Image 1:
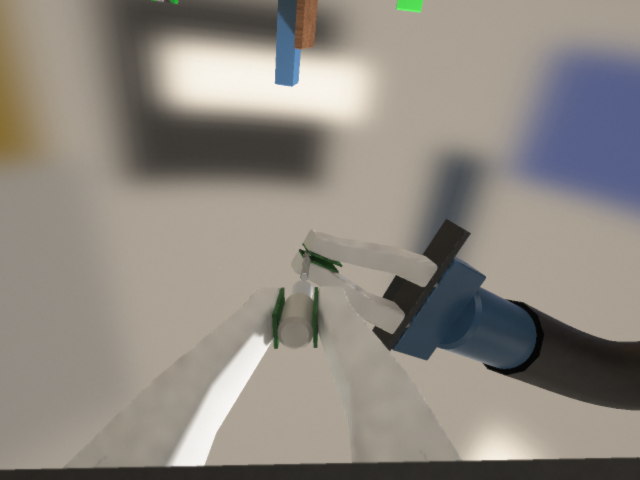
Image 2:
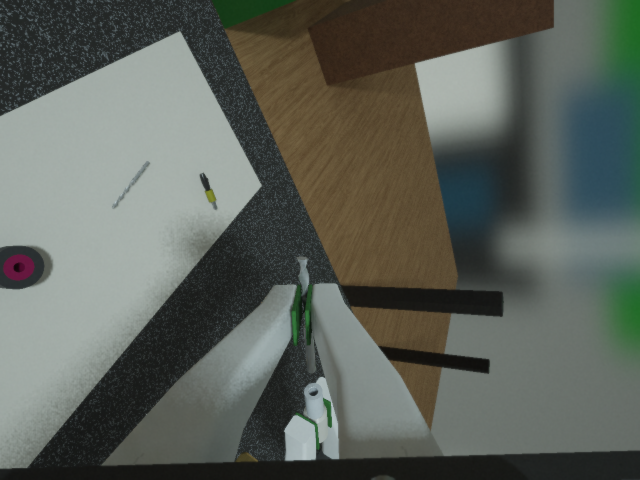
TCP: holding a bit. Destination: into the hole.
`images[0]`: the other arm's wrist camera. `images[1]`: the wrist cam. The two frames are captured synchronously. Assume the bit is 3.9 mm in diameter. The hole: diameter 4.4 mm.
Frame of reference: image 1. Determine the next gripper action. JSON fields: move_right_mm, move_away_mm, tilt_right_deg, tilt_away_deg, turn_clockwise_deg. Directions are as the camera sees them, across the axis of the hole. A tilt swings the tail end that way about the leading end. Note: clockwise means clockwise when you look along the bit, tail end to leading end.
{"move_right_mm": 0.2, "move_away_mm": -0.1, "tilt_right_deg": 0, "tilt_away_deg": 0, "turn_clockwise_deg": 0}
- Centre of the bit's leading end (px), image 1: (304, 277)
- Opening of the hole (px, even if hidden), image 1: (302, 289)
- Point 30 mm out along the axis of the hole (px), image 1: (306, 268)
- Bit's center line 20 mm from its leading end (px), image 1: (306, 264)
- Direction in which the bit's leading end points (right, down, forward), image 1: [0.01, 0.22, -0.98]
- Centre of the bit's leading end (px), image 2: (311, 370)
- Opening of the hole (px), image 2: (313, 391)
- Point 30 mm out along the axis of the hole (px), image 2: (309, 352)
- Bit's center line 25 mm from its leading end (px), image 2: (308, 333)
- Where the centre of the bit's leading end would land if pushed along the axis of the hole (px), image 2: (313, 391)
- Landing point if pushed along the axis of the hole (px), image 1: (302, 289)
